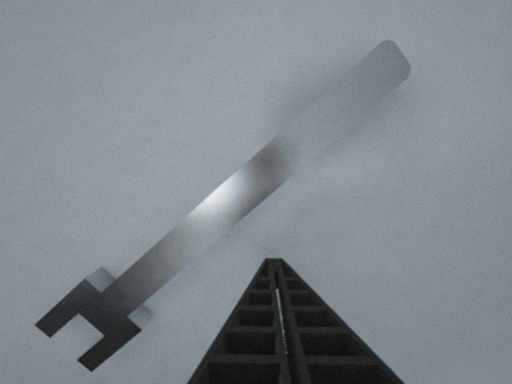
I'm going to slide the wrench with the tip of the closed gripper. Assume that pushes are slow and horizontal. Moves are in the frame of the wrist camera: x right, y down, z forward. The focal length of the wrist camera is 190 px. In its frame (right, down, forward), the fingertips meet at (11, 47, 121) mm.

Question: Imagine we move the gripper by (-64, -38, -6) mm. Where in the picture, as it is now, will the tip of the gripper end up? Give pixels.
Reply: (168, 207)

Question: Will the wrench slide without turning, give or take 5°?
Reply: No

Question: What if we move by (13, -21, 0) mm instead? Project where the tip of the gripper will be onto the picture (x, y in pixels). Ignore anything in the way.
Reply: (293, 233)
